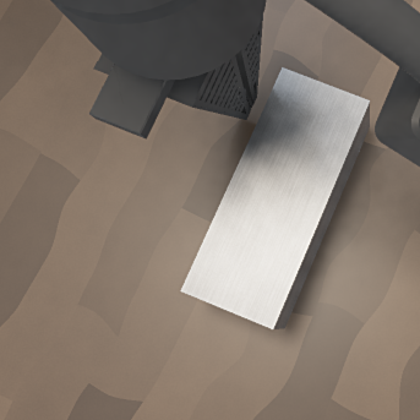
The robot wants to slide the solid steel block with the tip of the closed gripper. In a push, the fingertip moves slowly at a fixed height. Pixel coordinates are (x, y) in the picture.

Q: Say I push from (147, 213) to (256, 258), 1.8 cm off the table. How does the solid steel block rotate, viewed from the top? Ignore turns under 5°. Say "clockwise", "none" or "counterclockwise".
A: counterclockwise
